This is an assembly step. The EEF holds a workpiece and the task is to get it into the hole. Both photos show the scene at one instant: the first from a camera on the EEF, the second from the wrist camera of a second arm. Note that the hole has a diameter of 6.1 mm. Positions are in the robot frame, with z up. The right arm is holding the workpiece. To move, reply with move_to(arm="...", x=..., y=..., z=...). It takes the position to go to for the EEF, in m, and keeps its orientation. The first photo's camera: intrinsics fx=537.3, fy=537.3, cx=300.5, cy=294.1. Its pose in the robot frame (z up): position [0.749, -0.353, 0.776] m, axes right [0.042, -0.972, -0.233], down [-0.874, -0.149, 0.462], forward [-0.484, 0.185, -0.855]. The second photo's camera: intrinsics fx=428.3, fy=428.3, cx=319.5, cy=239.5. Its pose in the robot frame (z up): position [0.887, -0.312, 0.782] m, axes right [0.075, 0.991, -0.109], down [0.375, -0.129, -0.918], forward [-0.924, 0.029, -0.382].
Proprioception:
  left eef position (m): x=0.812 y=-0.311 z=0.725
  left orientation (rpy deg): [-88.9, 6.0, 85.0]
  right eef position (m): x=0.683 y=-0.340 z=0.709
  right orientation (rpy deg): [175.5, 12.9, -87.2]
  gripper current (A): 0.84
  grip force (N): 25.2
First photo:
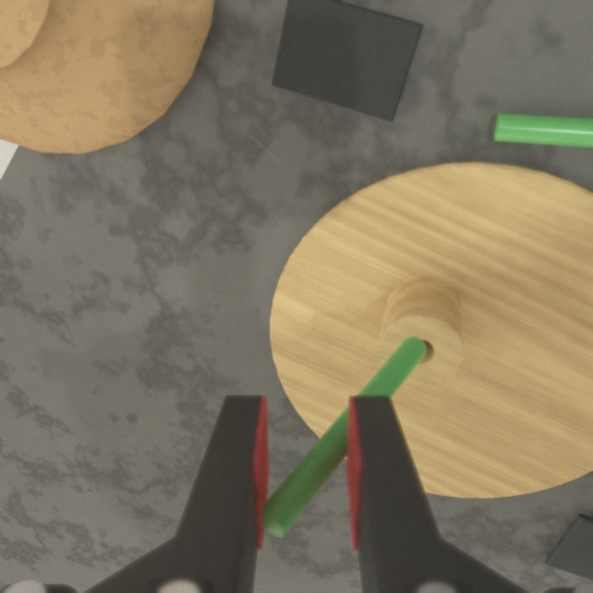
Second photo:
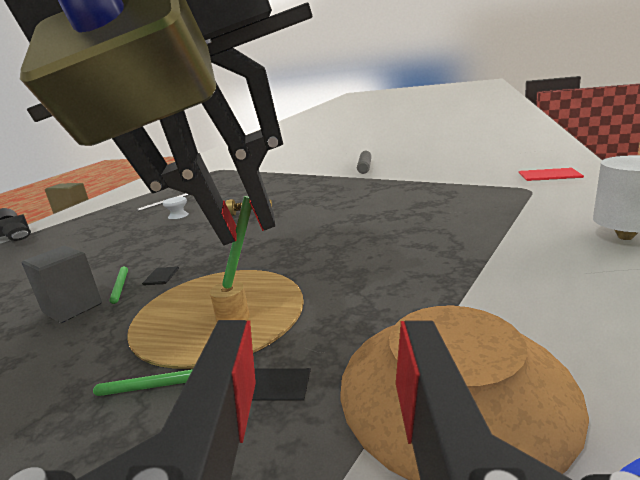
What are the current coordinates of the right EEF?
x=0.683 y=-0.340 z=0.709
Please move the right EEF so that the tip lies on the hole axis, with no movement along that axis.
move_to(arm="right", x=0.679, y=-0.341, z=0.709)
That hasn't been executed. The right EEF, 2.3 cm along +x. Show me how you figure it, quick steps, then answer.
Now at x=0.683 y=-0.340 z=0.709
Move by x=0.023 y=0.000 z=0.000
x: 0.683 + 0.023 = 0.706
y: -0.340 + 0.000 = -0.340
z: 0.709 + 0.000 = 0.709
So: move_to(arm="right", x=0.706, y=-0.340, z=0.709)
